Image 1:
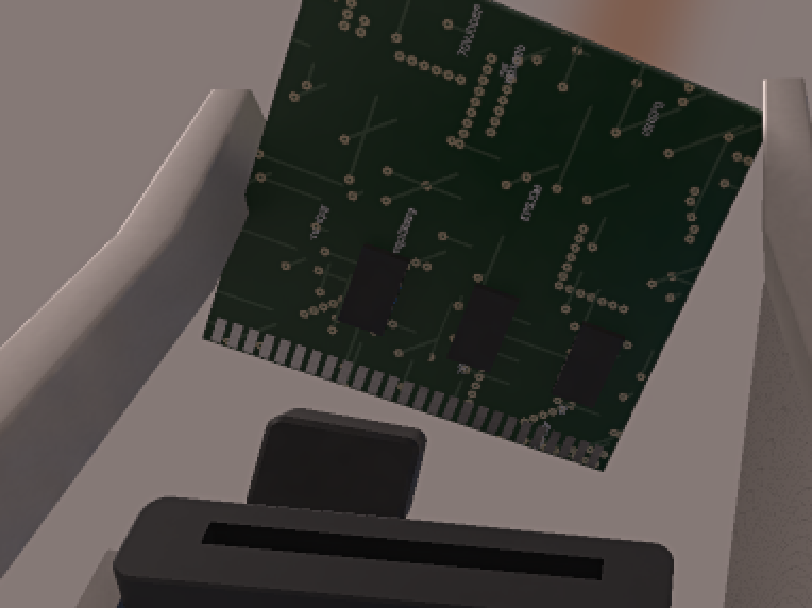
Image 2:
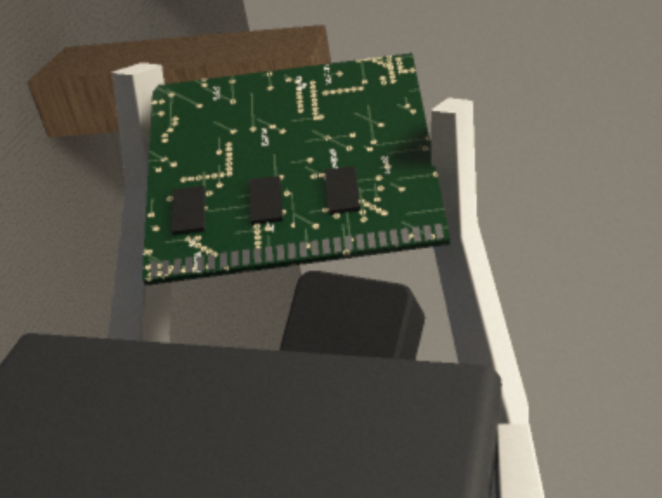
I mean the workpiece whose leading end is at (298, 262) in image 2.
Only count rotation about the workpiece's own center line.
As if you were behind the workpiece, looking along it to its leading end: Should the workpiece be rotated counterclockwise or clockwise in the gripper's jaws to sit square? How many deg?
clockwise, 3 degrees
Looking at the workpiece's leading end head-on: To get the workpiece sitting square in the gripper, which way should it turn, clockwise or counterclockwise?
counterclockwise
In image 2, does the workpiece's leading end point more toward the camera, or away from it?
toward
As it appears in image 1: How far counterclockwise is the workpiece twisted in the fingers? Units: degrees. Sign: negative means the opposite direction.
3
